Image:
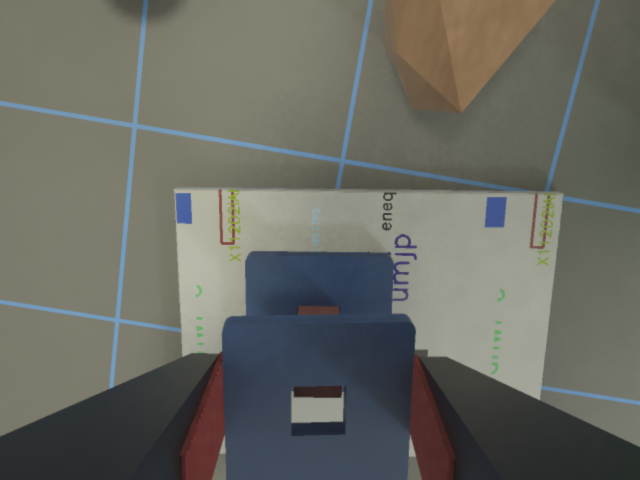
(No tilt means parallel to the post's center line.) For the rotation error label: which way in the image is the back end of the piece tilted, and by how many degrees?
Right, 4°
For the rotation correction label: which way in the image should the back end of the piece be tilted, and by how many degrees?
Left, 4°
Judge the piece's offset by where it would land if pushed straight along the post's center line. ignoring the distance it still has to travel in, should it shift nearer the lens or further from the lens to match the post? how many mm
nearer the lens, 3.4 mm
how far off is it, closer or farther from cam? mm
farther, 3.4 mm
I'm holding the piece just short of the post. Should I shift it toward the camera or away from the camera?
I should shift it toward the camera.
